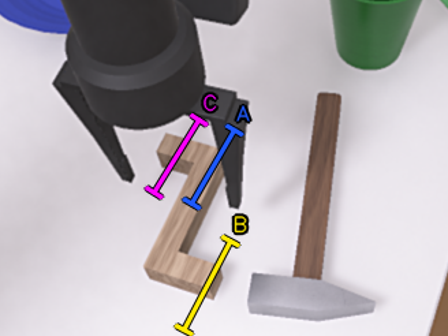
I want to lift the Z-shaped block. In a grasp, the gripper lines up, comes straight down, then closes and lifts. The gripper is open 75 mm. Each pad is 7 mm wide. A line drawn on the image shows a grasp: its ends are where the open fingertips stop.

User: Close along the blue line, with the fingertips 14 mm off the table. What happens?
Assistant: A finger hits the Z-shaped block on the way in.
